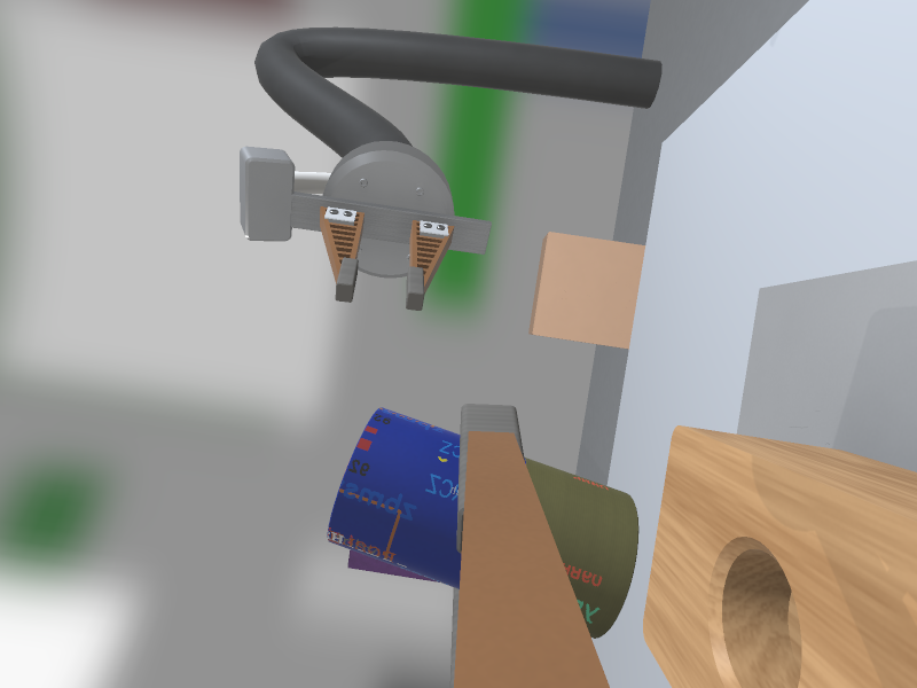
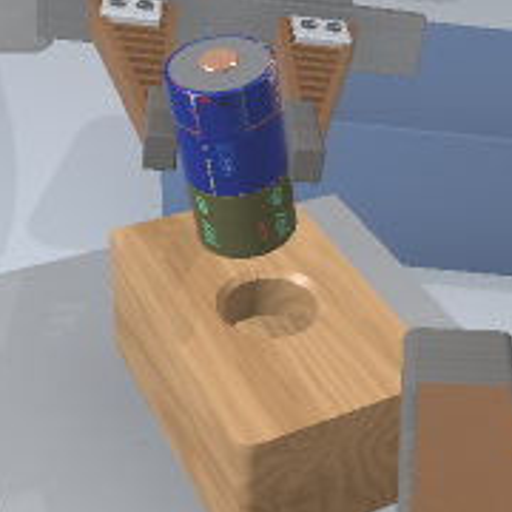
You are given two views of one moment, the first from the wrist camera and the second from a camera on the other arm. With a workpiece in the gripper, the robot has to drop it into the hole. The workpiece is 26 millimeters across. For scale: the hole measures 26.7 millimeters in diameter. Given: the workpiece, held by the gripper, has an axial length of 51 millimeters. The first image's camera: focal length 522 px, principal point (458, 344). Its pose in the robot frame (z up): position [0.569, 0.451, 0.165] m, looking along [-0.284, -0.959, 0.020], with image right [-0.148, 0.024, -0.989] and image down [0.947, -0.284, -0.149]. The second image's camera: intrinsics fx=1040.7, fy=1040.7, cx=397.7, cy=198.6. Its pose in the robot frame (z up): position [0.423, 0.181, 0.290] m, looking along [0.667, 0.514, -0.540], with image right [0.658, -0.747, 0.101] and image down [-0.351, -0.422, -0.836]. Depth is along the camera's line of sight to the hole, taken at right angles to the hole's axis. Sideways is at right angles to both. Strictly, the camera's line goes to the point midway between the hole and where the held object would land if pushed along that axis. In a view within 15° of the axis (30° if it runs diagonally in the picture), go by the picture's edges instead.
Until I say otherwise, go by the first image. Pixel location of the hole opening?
(747, 623)
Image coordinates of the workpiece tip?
(609, 562)
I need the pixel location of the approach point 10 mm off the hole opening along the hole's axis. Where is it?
(693, 615)
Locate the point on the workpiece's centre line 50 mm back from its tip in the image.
(355, 471)
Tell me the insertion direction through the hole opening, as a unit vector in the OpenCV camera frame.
[0.99, 0.15, -0.02]
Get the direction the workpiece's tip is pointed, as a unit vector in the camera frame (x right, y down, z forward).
[0.95, 0.32, -0.04]
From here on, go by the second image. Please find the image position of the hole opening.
(271, 301)
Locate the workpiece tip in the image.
(247, 226)
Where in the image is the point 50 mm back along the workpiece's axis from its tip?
(219, 63)
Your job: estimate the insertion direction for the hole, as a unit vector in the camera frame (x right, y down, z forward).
[-0.10, 0.84, 0.54]
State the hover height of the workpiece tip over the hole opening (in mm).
27 mm
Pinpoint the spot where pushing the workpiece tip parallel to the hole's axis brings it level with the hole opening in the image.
(245, 307)
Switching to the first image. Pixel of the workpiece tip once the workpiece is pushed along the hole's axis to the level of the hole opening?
(756, 585)
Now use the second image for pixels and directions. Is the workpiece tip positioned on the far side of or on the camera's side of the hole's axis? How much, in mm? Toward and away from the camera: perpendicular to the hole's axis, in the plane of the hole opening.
camera's side, 3 mm
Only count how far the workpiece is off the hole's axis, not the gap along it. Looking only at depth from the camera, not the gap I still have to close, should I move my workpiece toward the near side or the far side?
Toward the far side.
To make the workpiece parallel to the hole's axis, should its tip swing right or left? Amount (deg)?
left, 8.5°
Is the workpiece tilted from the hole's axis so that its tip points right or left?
right
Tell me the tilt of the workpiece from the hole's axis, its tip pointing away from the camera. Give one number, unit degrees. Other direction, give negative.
6.0
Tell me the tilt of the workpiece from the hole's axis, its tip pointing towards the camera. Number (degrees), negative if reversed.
-6.0
